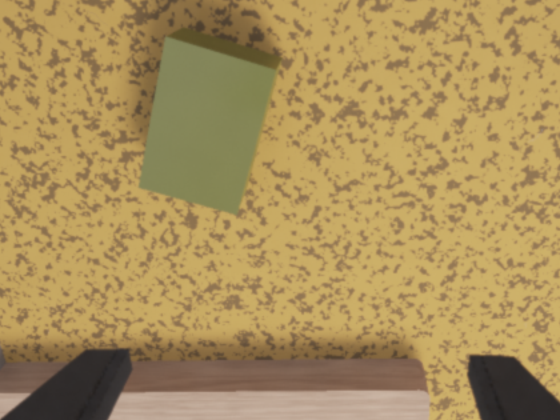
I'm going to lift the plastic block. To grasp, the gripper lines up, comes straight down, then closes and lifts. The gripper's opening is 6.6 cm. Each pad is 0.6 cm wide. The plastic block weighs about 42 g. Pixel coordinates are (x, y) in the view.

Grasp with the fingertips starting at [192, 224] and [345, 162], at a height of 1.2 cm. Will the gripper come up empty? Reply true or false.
true
